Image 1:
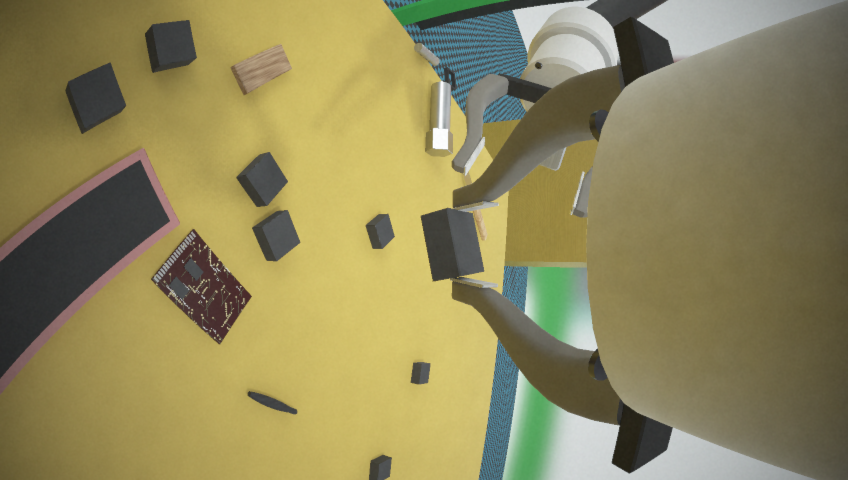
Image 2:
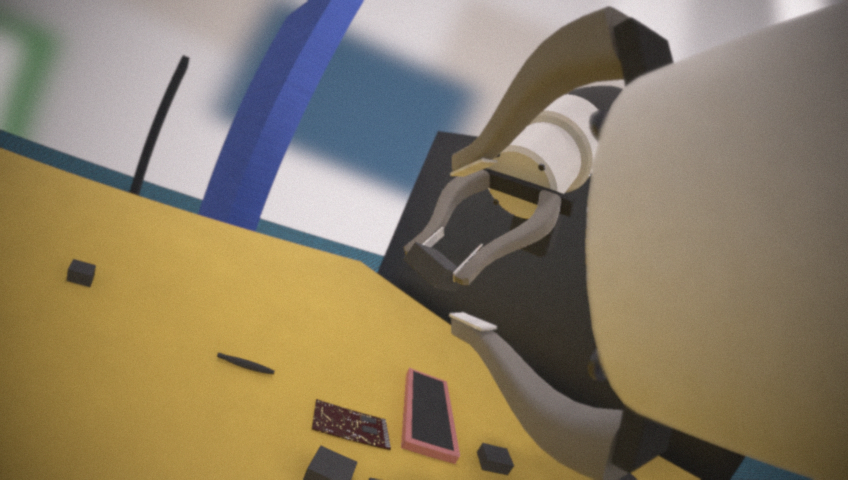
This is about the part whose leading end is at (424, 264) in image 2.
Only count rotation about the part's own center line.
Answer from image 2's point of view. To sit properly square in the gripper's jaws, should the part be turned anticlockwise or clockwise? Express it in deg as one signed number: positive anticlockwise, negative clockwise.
+12

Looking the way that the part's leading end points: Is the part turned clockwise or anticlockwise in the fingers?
Anticlockwise

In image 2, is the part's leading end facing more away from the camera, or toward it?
Toward

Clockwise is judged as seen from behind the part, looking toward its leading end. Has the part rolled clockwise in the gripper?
No
